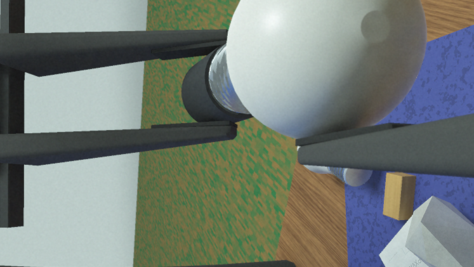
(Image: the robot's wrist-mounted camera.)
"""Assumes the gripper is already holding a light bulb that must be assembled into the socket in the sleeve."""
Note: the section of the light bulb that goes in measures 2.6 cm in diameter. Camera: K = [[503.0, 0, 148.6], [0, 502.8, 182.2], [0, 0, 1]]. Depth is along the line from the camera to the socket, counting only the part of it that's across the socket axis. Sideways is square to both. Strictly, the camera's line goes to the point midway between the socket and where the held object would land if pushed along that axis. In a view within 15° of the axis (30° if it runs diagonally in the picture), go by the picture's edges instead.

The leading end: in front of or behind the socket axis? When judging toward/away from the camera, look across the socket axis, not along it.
in front

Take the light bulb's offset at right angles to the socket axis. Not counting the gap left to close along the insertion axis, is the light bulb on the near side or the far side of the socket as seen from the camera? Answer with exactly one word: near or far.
near

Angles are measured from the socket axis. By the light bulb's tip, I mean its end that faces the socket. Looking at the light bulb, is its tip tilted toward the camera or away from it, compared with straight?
away

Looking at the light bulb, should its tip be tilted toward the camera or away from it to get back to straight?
toward
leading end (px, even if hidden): (243, 76)
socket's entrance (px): (242, 79)
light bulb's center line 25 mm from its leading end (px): (272, 66)
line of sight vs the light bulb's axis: 20.5 deg
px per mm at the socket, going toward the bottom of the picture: 2.8
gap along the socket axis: 9 mm
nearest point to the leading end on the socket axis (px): (253, 73)
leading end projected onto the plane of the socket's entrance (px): (232, 82)
